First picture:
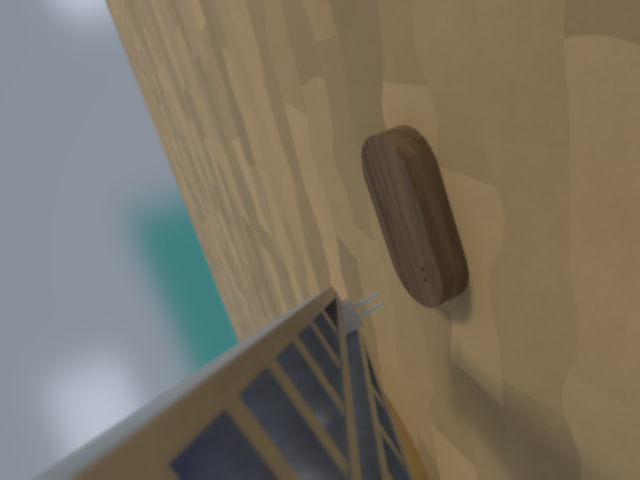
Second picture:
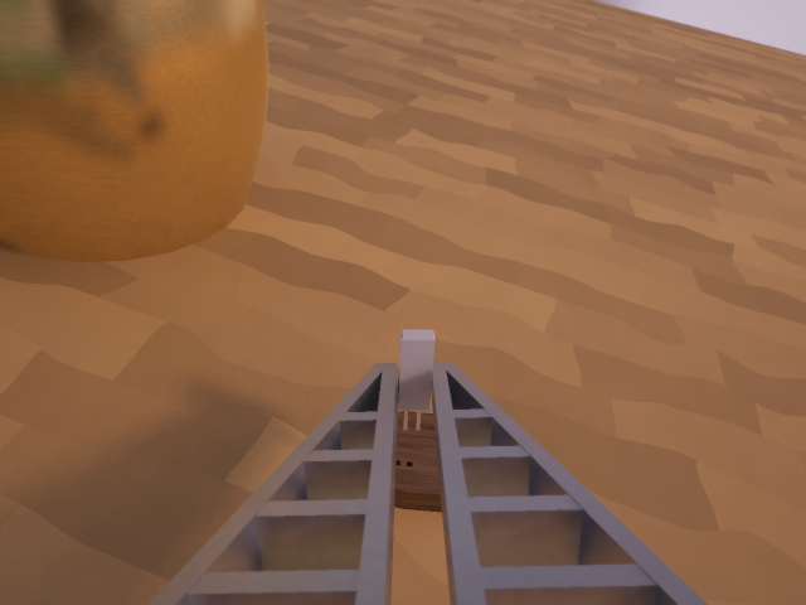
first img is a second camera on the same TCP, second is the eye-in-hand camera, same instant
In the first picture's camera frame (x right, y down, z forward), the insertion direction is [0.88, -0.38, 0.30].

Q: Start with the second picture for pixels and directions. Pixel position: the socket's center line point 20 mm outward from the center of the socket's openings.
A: (422, 405)

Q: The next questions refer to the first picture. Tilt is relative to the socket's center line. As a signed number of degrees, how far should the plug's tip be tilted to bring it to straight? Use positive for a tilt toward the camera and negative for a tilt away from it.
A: -15.5°

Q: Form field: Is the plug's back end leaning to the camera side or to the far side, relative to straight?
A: The back end leans 15.5° to the far side.

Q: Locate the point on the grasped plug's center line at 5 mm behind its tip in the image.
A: (359, 309)

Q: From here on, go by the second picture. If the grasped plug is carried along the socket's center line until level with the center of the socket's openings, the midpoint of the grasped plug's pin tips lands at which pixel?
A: (401, 461)

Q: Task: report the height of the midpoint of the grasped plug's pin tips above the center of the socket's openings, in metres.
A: 0.0119

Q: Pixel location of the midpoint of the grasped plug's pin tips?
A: (411, 429)

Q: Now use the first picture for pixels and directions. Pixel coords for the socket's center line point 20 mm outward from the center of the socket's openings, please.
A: (347, 312)

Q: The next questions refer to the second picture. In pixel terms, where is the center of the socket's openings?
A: (403, 463)

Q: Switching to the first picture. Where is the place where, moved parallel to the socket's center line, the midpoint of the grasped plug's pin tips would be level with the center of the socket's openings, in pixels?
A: (423, 277)

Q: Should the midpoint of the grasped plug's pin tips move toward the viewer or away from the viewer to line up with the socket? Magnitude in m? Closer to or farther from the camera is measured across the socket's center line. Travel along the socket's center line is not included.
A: 0.0005 m toward

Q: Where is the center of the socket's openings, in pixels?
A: (424, 275)

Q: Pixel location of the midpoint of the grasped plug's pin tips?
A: (379, 298)

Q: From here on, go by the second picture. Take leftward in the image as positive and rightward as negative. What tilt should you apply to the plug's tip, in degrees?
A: 10.6°
